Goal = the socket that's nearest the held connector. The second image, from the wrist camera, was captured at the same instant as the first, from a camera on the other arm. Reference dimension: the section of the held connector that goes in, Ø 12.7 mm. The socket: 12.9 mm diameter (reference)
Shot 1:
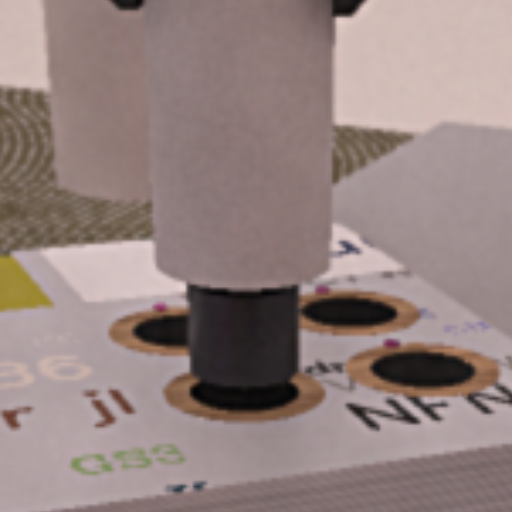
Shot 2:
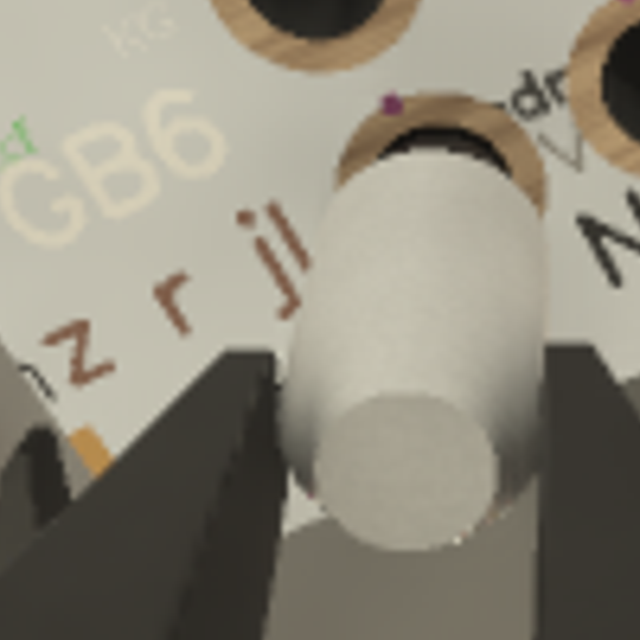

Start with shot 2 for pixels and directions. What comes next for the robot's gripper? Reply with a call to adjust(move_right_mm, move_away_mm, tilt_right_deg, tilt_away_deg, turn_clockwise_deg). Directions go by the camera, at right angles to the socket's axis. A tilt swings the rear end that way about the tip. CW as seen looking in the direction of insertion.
adjust(0.0, 0.0, 0, 0, 0)
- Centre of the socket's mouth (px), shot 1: (244, 392)
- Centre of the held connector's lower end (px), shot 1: (244, 383)
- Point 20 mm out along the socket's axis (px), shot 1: (242, 217)
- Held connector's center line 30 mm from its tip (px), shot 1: (241, 111)
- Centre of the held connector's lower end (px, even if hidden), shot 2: (441, 194)
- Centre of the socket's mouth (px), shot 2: (442, 190)
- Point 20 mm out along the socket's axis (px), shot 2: (430, 285)
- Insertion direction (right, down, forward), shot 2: [-0.05, -0.43, 0.90]
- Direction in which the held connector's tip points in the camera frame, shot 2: [-0.05, -0.43, 0.90]
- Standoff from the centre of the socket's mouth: 1.0 mm
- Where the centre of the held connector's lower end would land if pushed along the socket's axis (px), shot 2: (442, 190)
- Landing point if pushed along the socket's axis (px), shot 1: (244, 392)
